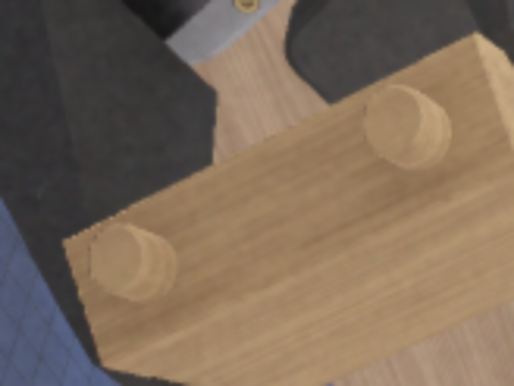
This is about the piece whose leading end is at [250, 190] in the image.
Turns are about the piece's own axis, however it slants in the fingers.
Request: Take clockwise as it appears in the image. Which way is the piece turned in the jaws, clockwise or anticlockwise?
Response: clockwise
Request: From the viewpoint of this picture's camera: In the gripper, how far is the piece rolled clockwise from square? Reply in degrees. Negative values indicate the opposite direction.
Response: 15
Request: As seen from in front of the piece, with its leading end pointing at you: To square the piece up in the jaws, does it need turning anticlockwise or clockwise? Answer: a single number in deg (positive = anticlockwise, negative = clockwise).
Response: 15
